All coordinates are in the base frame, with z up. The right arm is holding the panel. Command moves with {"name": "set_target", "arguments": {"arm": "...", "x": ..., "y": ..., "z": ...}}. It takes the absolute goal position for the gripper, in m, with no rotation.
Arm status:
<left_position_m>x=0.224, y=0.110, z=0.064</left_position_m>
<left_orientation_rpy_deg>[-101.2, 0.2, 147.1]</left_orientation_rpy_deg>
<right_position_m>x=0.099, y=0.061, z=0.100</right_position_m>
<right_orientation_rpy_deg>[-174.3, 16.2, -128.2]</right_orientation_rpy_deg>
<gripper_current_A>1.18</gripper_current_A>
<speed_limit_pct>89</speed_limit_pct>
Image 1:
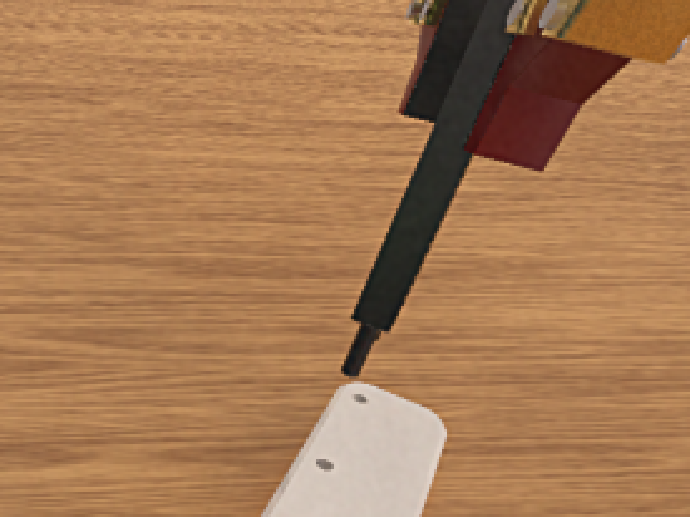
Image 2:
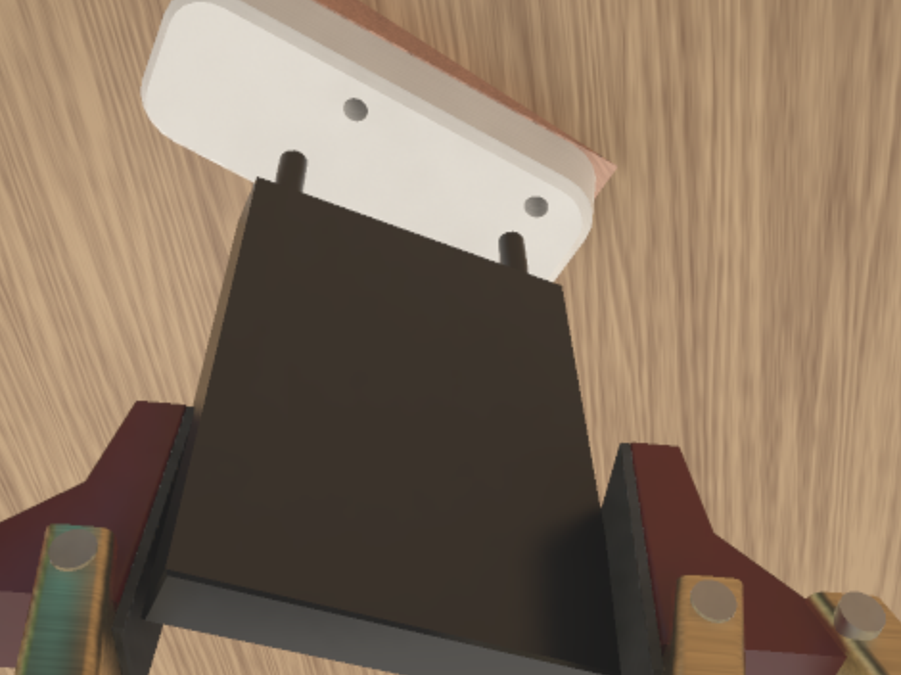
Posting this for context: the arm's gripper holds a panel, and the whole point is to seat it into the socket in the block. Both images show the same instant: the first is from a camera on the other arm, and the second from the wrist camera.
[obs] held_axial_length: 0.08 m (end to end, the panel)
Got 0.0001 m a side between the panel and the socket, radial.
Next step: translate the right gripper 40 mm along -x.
{"name": "set_target", "arguments": {"arm": "right", "x": 0.059, "y": 0.061, "z": 0.100}}
